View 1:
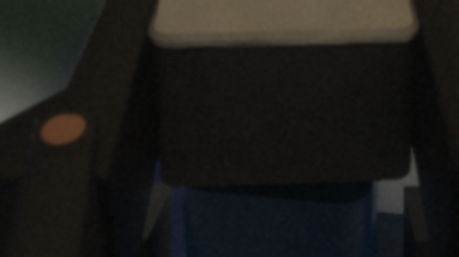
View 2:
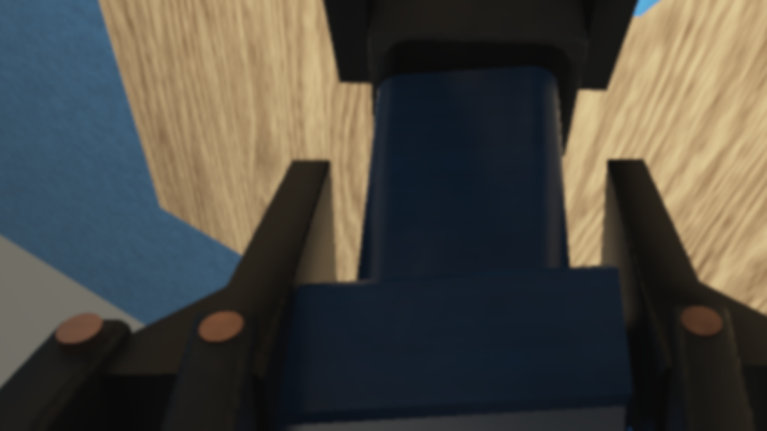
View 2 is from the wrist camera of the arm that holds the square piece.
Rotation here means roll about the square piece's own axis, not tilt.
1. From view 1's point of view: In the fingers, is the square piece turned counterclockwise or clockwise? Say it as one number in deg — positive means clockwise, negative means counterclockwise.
7

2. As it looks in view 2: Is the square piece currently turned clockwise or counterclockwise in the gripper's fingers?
Counterclockwise

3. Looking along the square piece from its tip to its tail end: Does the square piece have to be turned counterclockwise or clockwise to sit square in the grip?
Counterclockwise
